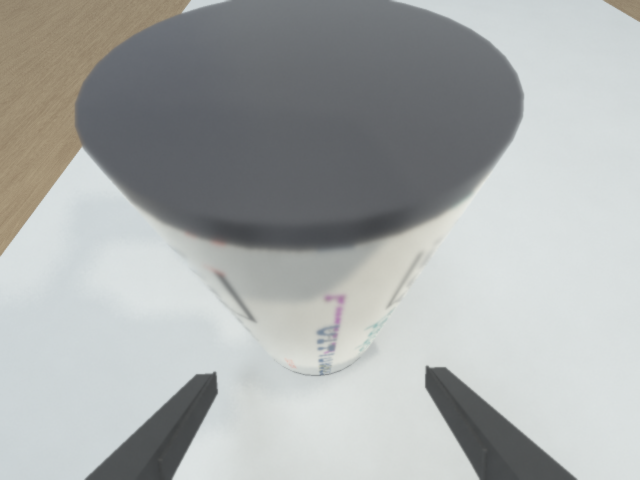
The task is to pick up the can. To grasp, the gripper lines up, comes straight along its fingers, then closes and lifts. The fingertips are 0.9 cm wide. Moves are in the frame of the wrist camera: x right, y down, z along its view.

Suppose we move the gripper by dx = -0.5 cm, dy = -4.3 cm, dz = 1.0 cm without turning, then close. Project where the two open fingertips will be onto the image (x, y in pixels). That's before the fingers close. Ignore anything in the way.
(214, 268) and (403, 263)

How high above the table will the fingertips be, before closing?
4.2 cm

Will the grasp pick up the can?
Yes.

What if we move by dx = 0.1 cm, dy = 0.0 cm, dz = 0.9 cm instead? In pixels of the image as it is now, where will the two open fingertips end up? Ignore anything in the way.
(227, 370) and (418, 365)
